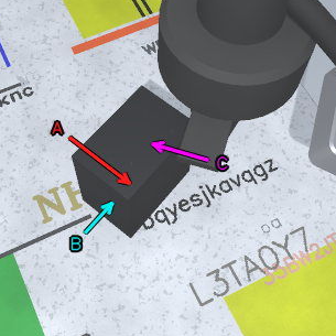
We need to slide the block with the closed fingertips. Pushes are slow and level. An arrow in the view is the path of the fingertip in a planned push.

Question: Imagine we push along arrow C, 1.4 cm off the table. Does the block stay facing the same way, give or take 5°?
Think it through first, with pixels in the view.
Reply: The push goes from (207, 159) to (153, 144).
In the view, it goes mostly left.
The center of mass is at (136, 164). Projected to the push's height, it's at (136, 177).
The push's line passes above the center of mass.
Pushing left, above the center of mass, turns it counterclockwise.
Answer: No
